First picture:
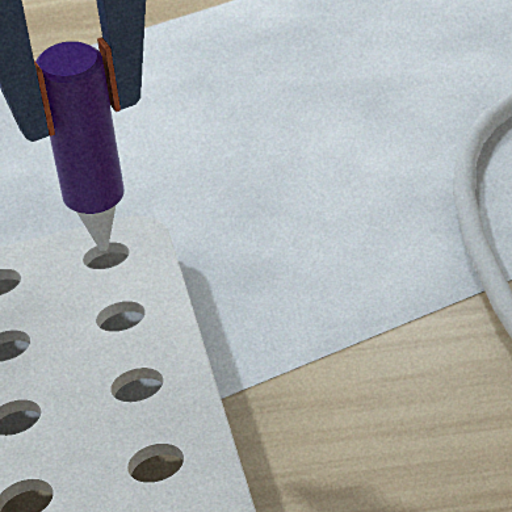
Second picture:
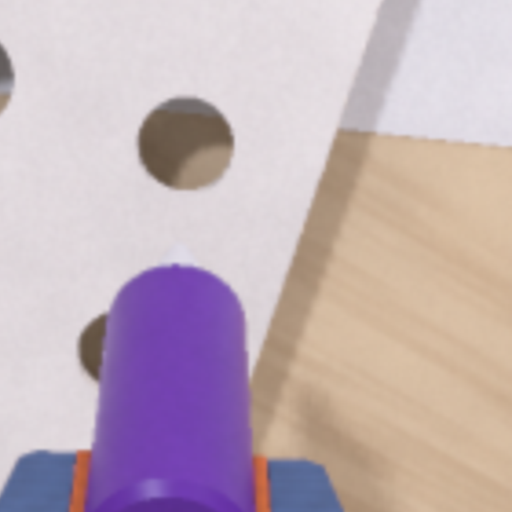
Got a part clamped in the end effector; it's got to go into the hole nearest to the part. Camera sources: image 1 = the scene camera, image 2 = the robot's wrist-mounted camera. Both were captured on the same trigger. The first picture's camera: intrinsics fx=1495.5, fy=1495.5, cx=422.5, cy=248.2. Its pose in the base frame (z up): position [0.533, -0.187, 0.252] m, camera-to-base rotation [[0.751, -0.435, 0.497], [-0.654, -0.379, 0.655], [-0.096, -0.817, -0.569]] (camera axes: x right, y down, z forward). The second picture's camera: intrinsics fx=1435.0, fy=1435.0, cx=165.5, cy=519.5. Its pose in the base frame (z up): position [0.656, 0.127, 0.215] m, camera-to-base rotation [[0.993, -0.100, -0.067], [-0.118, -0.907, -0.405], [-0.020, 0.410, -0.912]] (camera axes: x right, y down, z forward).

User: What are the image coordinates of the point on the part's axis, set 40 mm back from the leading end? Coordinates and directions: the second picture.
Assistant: x=172, y=452
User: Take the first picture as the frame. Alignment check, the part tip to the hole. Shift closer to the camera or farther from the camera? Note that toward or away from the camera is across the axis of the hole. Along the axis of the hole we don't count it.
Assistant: Farther
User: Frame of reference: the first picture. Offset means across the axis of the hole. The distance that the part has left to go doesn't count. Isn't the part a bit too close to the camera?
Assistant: Yes
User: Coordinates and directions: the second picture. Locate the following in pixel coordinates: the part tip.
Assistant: x=179, y=251
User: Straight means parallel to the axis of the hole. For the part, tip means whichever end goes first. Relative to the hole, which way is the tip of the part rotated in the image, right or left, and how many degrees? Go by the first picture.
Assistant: Left, 3 degrees
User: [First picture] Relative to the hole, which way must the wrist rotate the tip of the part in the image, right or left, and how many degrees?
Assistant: Right, 3 degrees
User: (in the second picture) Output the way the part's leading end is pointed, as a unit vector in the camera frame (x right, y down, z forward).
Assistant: [0.02, -0.58, 0.81]
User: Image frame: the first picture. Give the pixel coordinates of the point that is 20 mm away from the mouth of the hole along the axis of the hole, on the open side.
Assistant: x=120, y=322
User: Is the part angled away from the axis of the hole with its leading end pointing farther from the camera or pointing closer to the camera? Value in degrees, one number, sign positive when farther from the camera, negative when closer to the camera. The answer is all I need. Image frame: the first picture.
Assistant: 11
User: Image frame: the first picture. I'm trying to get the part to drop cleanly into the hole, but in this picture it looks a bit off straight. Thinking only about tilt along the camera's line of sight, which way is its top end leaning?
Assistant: Toward the camera
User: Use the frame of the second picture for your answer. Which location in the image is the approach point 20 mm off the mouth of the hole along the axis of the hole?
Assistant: x=184, y=174
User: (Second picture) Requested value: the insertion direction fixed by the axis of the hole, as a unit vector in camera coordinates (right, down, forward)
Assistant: [0.02, -0.41, 0.91]
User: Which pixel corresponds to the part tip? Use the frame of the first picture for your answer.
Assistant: x=103, y=247
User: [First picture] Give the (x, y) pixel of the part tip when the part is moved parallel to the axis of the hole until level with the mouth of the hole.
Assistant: x=142, y=392
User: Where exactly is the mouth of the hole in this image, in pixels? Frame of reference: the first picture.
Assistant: x=137, y=384
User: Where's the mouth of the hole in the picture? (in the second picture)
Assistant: x=185, y=146
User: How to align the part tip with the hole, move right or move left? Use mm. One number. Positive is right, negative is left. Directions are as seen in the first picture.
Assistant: -0.7
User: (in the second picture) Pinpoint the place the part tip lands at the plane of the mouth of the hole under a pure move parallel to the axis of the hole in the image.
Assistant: x=183, y=174
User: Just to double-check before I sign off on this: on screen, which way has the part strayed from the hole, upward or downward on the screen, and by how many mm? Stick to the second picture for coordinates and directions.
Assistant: Downward, 3.7 mm
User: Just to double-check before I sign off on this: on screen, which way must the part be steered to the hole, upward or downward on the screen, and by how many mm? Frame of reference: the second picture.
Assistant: Upward, 3.7 mm
